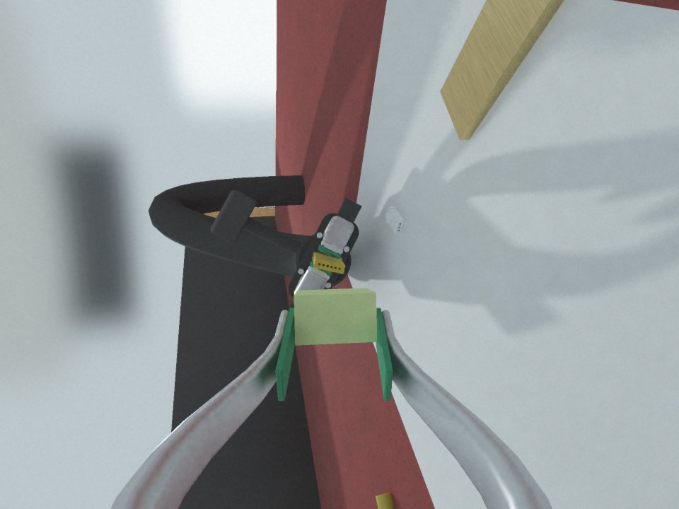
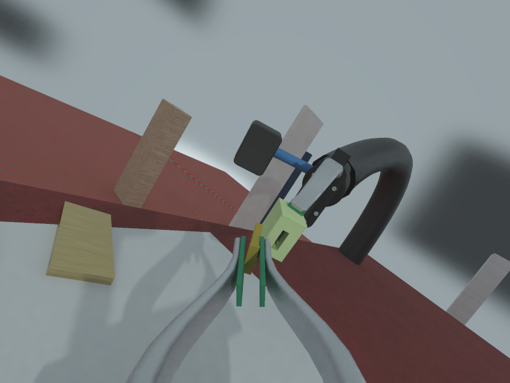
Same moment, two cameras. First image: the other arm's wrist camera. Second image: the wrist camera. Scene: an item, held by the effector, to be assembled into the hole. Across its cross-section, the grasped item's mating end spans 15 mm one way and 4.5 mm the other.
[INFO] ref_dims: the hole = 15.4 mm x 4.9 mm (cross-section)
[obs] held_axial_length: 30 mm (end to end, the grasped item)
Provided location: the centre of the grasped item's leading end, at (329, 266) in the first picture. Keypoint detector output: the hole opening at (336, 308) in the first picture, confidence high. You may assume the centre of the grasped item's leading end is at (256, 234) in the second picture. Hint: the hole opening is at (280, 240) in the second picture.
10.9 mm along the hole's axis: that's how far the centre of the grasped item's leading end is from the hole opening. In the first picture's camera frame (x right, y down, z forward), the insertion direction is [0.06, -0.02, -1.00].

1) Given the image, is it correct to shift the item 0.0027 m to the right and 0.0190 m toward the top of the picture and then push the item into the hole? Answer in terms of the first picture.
Not yet. That move goes the wrong way. Tilt the item's back end 7.1° toward the bottom of the picture, pivoting on its tip. Roll it 14.3° clockwise, as seen from its back end. Shift the item 0.0027 m to the right and 0.0190 m toward the bottom of the picture. Then push it straight in.
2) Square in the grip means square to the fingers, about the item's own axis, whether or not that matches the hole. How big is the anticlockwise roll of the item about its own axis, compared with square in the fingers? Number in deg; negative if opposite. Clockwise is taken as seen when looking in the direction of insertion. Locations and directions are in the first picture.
-14.6
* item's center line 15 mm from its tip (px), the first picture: (328, 262)
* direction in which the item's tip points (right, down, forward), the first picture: [0.08, 0.11, -0.99]
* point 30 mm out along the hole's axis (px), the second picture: (284, 269)
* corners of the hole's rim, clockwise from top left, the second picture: (282, 230), (289, 233), (277, 250), (270, 247)
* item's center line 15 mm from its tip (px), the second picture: (253, 246)
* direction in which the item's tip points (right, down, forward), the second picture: [0.11, -0.30, 0.95]
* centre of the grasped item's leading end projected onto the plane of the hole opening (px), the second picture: (256, 225)
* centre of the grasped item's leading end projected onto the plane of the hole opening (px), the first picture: (330, 266)
